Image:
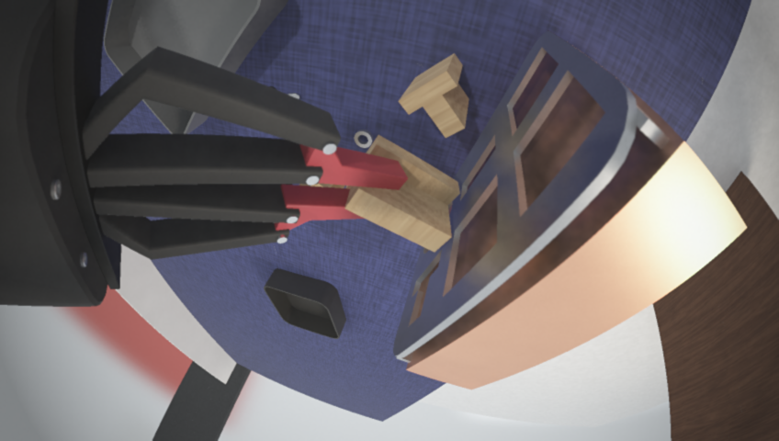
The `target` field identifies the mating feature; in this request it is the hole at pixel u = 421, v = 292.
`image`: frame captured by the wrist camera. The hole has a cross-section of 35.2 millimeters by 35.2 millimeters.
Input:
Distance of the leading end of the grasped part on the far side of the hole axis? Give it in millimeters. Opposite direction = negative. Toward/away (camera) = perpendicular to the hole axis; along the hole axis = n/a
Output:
1.0
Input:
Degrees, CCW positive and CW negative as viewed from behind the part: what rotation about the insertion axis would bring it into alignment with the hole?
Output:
-6°
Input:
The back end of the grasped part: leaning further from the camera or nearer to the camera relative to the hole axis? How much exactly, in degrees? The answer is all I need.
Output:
16° nearer
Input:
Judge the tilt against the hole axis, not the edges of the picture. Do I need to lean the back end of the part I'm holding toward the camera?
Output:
No.
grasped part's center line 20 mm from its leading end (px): (409, 204)
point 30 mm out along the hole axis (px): (368, 269)
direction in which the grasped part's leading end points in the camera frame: [0.85, 0.42, 0.32]
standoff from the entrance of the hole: 5.6 mm
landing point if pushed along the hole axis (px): (450, 225)
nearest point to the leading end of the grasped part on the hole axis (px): (411, 288)
